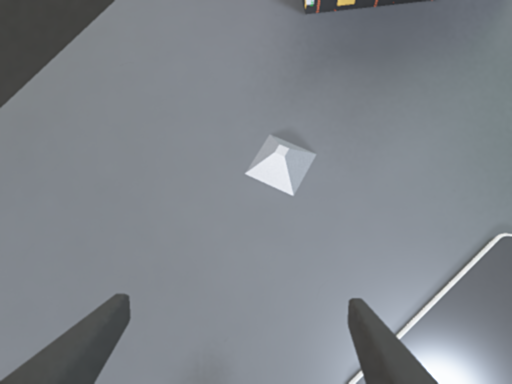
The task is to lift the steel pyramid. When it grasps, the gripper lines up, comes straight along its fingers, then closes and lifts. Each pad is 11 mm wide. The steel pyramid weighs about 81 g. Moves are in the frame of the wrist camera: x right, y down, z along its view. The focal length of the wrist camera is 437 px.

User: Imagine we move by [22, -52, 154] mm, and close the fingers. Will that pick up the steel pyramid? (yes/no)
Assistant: no

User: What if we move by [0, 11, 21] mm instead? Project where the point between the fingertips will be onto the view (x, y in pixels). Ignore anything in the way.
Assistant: [240, 322]

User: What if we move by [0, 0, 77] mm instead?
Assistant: [244, 268]

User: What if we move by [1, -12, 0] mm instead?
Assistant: [239, 273]

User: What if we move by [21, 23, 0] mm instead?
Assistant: [301, 379]

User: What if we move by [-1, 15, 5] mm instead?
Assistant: [237, 348]

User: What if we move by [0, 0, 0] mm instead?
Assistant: [238, 309]

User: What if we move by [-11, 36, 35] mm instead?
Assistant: [214, 374]

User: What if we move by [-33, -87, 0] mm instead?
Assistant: [137, 44]
